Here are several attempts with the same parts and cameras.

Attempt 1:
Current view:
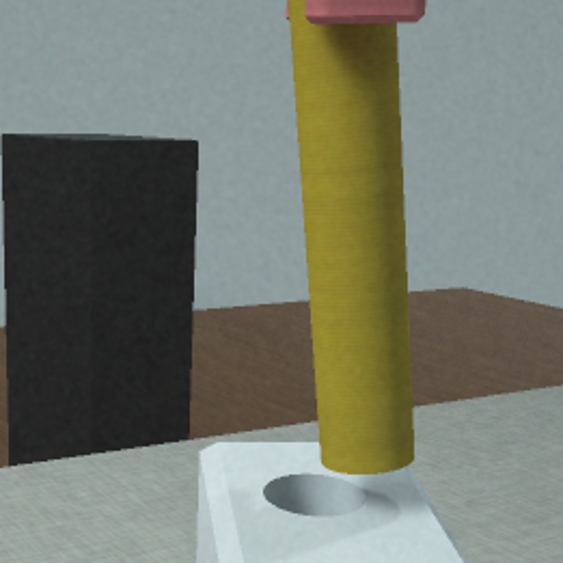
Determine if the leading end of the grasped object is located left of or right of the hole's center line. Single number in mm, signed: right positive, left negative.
4
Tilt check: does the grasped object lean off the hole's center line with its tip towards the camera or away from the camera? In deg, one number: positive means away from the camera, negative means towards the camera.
-2
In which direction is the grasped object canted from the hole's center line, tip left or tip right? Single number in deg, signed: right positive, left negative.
8
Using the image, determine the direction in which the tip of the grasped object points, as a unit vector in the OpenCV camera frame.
[0.13, 0.94, 0.31]

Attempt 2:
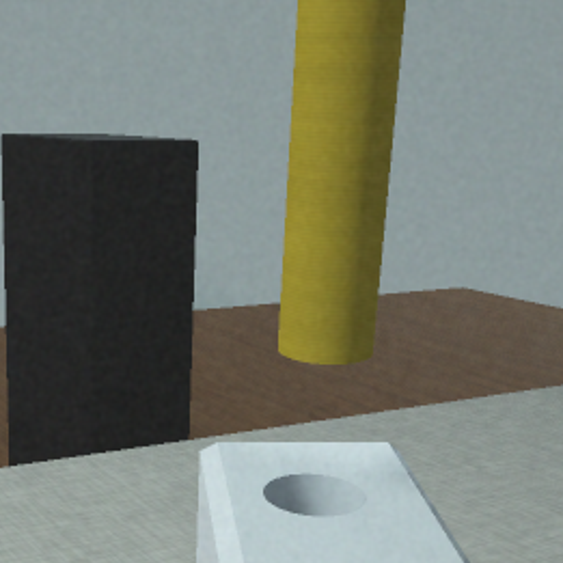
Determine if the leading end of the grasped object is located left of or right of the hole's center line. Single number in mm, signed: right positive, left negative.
0
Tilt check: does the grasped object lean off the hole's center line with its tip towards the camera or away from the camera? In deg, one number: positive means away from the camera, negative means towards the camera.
0
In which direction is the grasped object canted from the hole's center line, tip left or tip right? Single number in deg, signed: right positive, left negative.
0
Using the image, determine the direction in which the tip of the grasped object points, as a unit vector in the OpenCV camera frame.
[0.00, 0.92, 0.38]

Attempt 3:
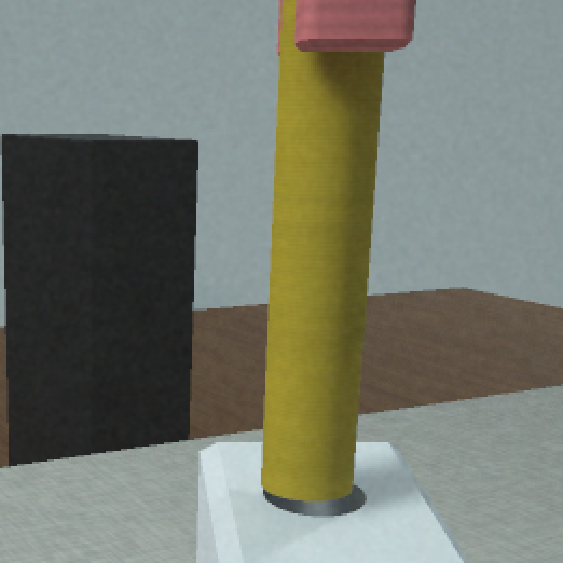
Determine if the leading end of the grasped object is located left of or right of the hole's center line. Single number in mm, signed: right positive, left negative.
-1
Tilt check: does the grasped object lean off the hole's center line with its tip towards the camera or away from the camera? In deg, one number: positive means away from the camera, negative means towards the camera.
-4
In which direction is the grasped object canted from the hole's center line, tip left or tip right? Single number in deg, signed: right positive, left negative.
1
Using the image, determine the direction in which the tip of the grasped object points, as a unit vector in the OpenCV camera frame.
[0.00, 0.95, 0.31]

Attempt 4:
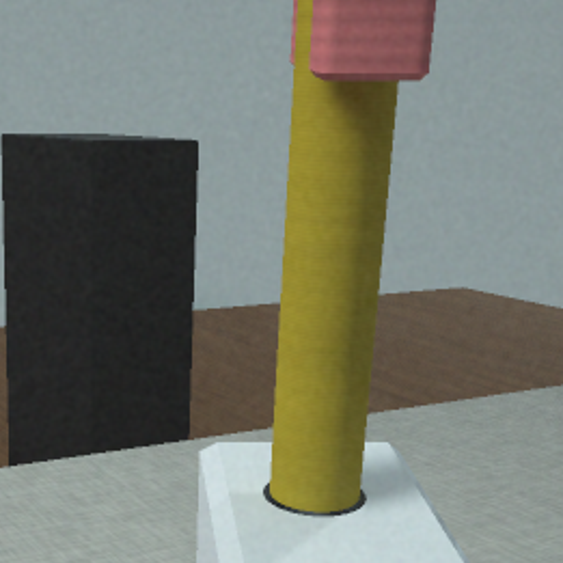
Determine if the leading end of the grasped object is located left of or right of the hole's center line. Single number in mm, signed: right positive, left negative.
0
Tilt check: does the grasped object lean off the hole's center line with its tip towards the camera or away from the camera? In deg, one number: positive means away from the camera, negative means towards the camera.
0
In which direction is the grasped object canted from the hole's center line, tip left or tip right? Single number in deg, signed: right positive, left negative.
0
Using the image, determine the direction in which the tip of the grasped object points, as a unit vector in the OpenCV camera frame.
[0.00, 0.92, 0.38]

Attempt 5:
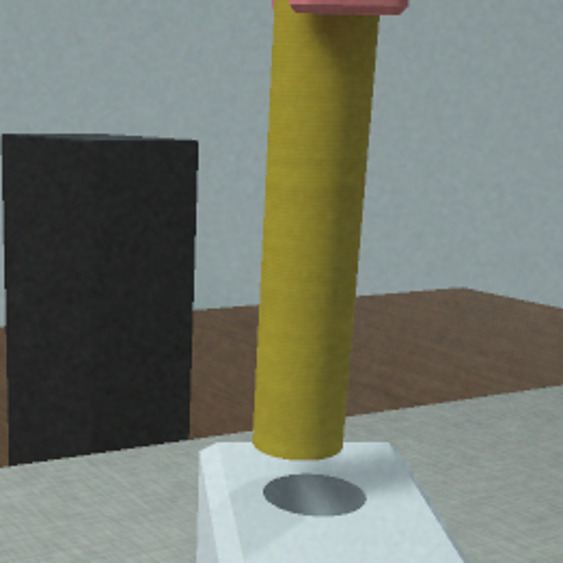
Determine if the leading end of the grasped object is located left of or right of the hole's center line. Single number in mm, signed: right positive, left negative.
-2
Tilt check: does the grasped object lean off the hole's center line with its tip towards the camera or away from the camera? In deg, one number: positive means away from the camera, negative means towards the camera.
0
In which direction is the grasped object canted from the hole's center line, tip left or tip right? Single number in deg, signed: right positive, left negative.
0
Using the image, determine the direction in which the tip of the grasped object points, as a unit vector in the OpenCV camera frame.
[0.00, 0.92, 0.38]

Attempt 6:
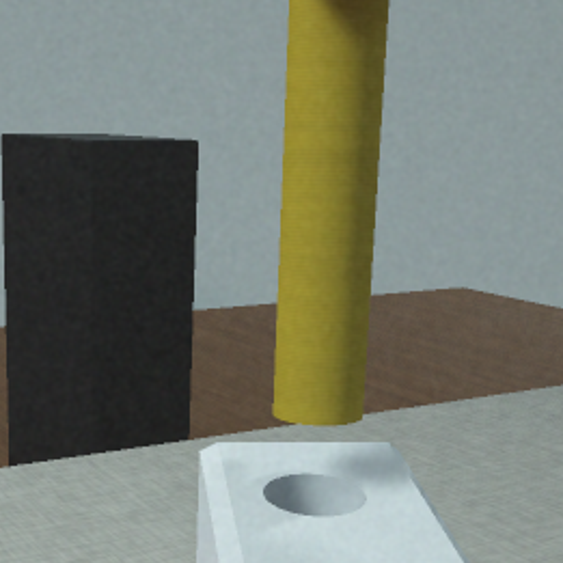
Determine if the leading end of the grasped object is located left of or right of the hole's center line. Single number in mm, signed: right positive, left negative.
0
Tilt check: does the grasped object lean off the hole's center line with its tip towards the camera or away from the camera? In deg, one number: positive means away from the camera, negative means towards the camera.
-6
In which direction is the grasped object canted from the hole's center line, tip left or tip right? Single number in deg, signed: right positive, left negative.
1
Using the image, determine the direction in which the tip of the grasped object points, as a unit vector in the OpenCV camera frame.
[0.00, 0.96, 0.27]

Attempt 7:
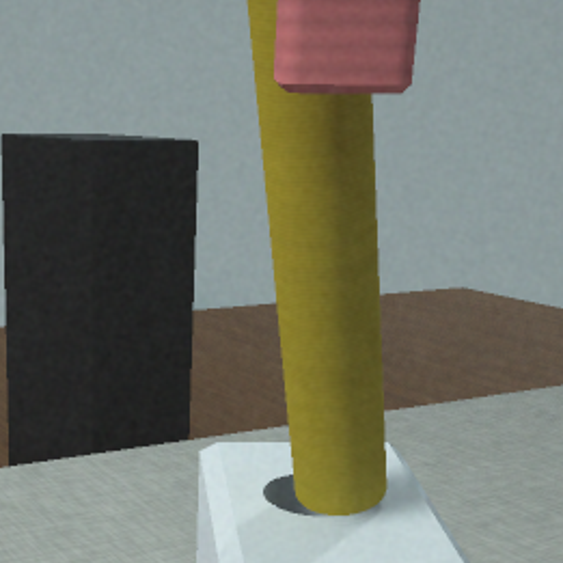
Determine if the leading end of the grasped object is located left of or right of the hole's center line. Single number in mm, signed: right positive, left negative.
2
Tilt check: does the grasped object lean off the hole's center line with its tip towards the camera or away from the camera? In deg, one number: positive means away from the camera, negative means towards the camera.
13
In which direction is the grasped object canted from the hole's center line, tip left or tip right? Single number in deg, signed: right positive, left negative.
7
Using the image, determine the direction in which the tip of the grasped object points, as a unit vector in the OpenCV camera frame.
[0.17, 0.82, 0.55]

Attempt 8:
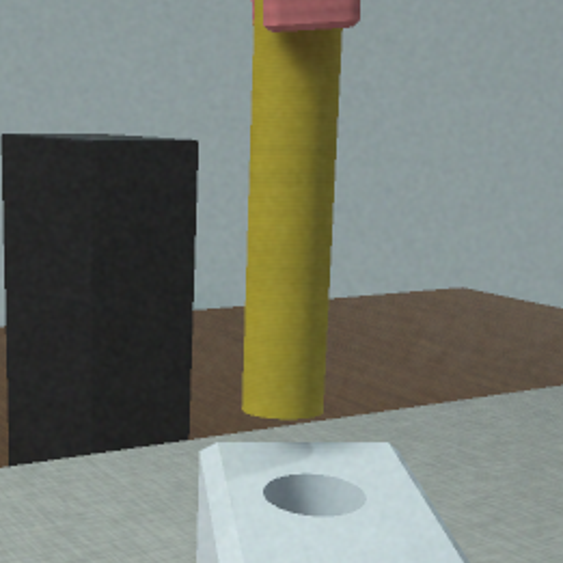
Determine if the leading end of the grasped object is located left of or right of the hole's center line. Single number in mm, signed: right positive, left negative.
-3
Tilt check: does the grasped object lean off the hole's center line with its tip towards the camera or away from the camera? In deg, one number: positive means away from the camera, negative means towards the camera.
-8
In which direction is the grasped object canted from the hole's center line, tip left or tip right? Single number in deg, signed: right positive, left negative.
1
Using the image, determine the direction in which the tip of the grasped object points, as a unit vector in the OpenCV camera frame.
[0.00, 0.97, 0.25]
